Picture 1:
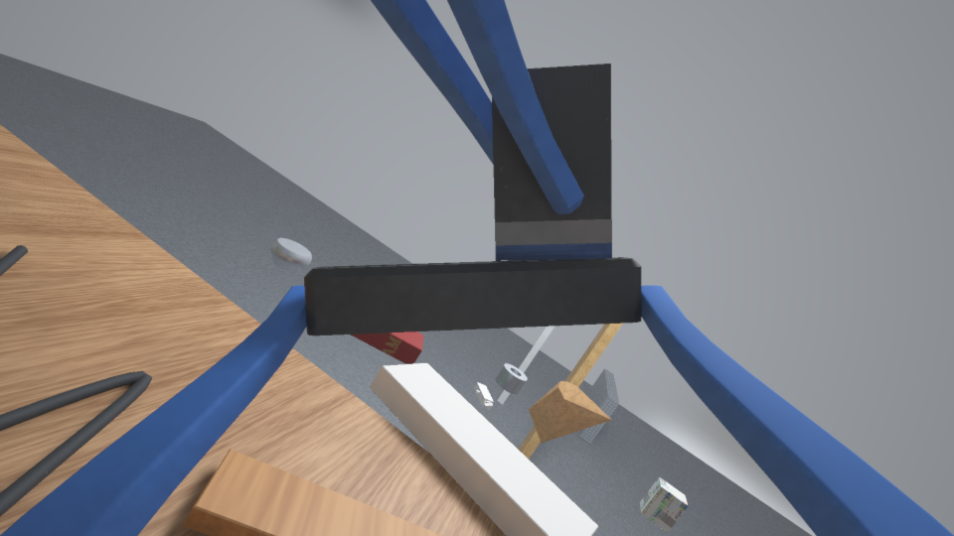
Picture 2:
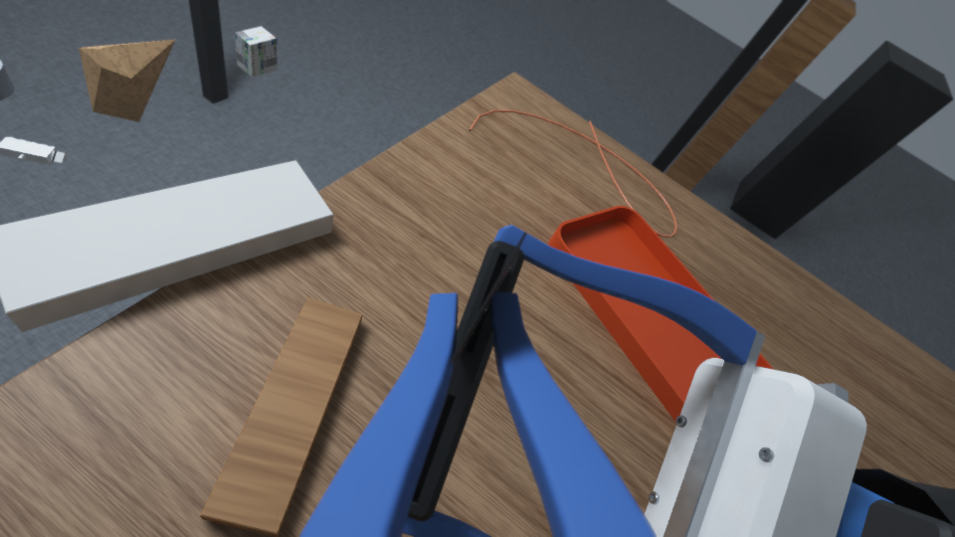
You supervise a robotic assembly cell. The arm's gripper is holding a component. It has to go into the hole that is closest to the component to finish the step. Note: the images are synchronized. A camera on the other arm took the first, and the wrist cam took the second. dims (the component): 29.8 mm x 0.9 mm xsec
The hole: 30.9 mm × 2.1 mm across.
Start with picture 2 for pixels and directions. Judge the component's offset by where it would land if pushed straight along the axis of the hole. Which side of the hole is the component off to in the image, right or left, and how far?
Left, 0.8 mm
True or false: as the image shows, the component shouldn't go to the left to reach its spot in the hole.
True
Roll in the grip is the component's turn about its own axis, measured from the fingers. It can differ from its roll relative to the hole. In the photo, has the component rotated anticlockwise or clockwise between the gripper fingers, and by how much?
It has rotated 31° clockwise between the fingers.
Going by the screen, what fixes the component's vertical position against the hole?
Bring it higher
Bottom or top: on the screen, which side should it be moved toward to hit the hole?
top
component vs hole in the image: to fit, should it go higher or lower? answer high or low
high
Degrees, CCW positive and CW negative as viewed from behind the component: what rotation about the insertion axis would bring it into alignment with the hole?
10°
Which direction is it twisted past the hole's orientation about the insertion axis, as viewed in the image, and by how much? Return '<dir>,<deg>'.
clockwise,10
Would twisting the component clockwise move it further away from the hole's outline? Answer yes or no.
Yes
